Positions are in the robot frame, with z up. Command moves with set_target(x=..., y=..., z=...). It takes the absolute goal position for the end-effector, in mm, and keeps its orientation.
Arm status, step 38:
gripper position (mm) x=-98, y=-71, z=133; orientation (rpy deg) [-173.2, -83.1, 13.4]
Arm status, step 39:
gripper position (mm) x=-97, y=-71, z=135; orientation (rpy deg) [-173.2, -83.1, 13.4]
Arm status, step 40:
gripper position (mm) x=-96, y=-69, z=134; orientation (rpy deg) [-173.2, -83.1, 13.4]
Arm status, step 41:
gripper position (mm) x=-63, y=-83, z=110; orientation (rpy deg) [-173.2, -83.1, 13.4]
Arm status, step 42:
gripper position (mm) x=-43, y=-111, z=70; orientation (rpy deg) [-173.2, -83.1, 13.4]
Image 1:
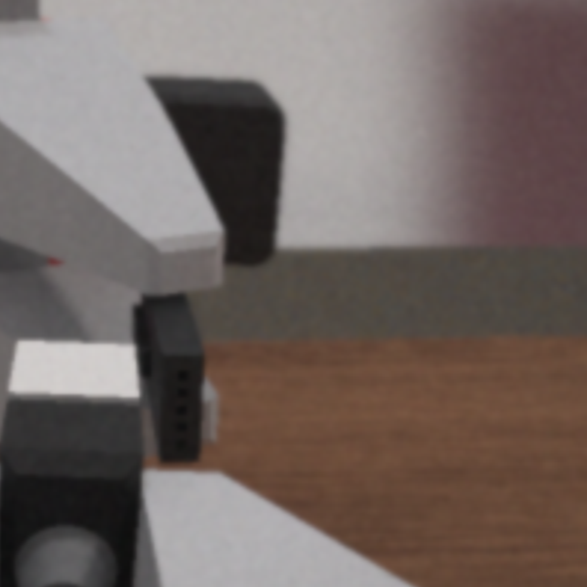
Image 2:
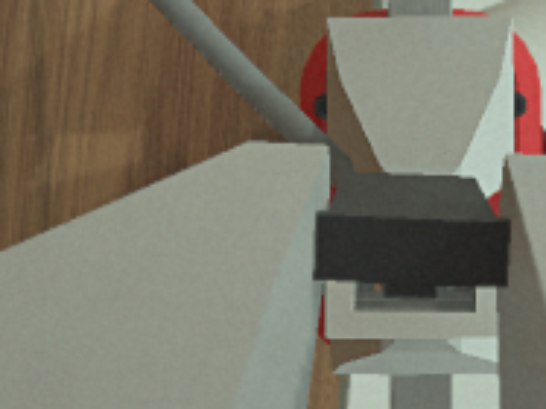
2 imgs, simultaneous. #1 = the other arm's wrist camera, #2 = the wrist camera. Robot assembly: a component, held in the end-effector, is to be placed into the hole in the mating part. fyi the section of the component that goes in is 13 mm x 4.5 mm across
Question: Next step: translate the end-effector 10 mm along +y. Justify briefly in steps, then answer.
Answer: Now at x=-43, y=-111, z=70
Move by x=0, y=10, z=0
x: -43 + 0 = -43
y: -111 + 10 = -101
z: 70 + 0 = 70
Answer: set_target(x=-43, y=-101, z=70)
